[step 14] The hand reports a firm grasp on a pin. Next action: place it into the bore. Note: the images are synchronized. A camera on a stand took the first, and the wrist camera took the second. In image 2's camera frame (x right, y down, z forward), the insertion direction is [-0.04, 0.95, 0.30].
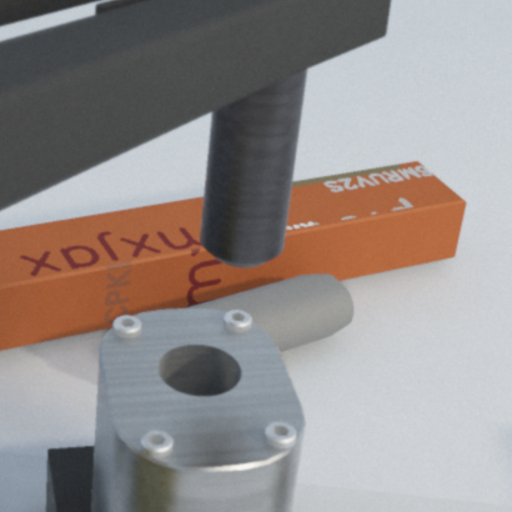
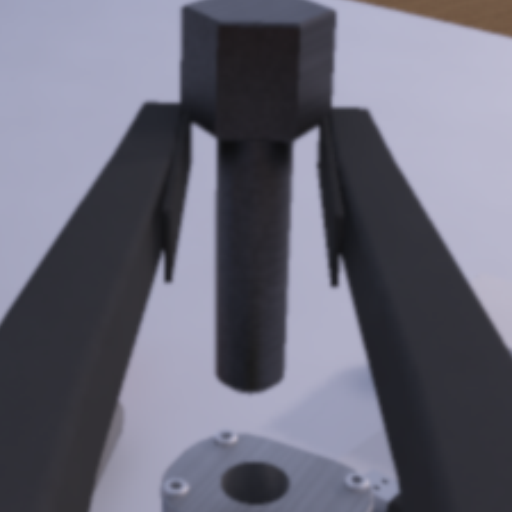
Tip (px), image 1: (240, 251)
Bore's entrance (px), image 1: (199, 369)
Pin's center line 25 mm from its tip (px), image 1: (257, 106)
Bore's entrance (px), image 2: (255, 482)
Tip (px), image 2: (249, 380)
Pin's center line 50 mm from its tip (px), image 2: (255, 128)
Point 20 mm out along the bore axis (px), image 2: (257, 398)
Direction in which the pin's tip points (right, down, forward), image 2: [-0.04, 0.95, 0.30]
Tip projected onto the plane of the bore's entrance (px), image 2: (248, 458)
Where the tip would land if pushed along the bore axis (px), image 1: (229, 349)

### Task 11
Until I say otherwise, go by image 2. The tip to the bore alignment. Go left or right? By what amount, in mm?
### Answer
Right, 1 mm

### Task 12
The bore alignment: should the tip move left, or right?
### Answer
Right

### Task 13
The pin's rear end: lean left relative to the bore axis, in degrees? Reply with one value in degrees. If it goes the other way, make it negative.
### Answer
0.0

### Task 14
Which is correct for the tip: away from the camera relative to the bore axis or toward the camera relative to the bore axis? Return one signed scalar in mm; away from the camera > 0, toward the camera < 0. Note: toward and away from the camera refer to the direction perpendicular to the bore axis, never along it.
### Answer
7

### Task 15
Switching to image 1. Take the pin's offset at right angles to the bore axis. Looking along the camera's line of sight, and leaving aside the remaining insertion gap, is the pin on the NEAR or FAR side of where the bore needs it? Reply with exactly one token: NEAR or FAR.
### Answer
FAR
